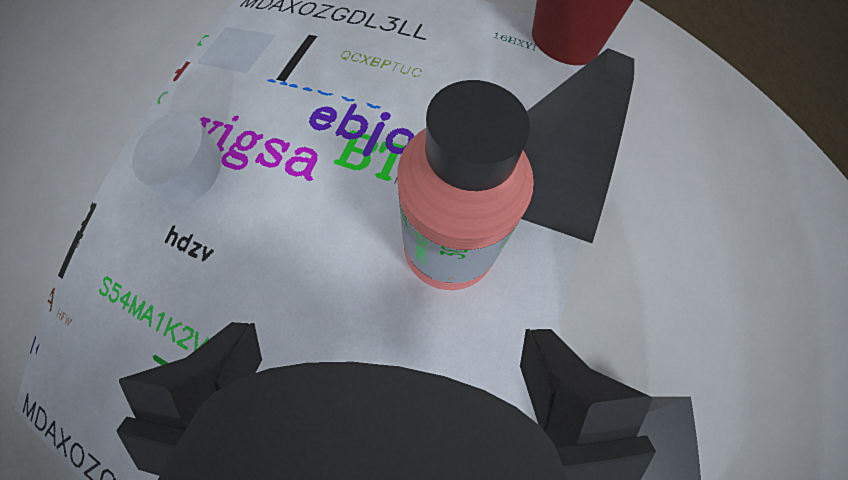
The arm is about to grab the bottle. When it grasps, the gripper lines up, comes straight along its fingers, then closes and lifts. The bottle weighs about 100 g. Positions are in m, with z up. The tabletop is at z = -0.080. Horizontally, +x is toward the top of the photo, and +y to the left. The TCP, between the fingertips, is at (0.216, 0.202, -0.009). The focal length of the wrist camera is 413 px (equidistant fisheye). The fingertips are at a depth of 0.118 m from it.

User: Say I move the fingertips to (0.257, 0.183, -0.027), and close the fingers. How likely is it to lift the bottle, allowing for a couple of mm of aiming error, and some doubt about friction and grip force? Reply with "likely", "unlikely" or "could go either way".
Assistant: could go either way
